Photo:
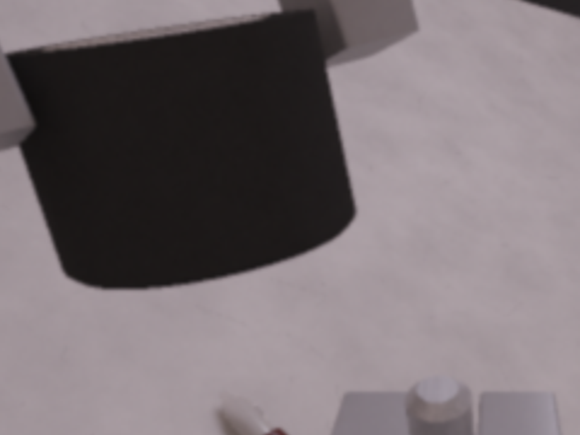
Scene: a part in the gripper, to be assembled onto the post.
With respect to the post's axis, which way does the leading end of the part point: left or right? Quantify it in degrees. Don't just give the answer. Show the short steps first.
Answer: Leading end at (216, 243)
10 mm back along its center line: (188, 141)
If it were straight, that would be at (192, 151)
The difference has a component of 4.9 px left
At about 11.25 px/mm, that's 4.9 / 11.25 = 0.4 mm
Its rear end leans asin(0.4 / 10) = 2° that way, so its leading end points right
So: Right, 2°

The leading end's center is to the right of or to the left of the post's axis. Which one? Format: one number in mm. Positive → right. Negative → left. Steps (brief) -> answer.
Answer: Leading end at (216, 243), post at (437, 388)
Gap along the axis ≈ 9.7 mm
Pushed straight on, it lands at (237, 321)
Its miss has a component of 184.4 px left
Scale that way ≈ 10.1 px/mm
Offset = 184.4 / 10.1 = 18.3 mm
So: -18.3

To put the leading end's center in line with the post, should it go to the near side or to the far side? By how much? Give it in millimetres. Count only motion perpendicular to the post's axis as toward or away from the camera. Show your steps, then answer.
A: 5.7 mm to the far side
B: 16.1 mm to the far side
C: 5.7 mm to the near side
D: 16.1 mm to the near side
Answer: Leading end at (216, 243), post at (437, 388)
Gap along the axis ≈ 9.7 mm
Pushed straight on, it lands at (237, 321)
Its miss has a component of 99.5 px to the far side
Scale that way ≈ 6.18 px/mm
Offset = 99.5 / 6.18 = 16.1 mm
So: D

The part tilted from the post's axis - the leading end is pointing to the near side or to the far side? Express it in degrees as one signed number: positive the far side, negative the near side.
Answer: -18

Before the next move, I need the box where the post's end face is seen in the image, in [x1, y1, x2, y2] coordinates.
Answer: [417, 375, 458, 402]

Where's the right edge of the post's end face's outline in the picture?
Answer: (457, 385)
